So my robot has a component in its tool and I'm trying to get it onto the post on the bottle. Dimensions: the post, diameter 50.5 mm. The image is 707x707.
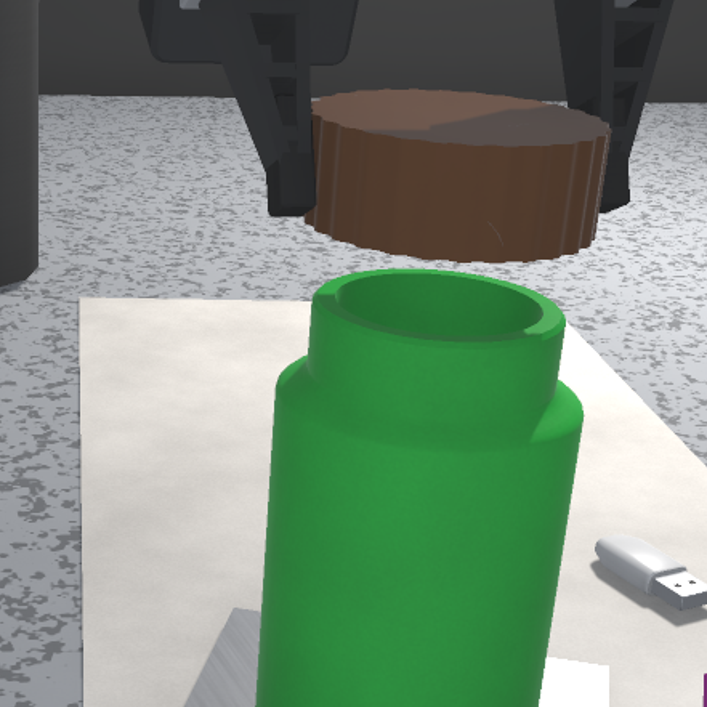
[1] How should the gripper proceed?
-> It's lined up and straight, so guide it straight on.
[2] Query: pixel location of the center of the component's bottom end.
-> [446, 223]
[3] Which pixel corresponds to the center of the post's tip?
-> [438, 302]
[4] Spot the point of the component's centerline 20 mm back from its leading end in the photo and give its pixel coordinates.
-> [457, 119]
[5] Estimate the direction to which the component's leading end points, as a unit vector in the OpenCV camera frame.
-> [-0.05, 0.91, 0.41]
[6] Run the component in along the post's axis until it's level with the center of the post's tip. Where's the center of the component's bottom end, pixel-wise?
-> [437, 302]
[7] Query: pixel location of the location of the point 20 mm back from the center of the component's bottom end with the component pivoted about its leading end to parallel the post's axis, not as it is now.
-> [457, 119]
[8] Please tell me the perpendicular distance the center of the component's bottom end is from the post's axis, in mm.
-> 0 mm
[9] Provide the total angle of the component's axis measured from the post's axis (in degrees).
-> 0 degrees
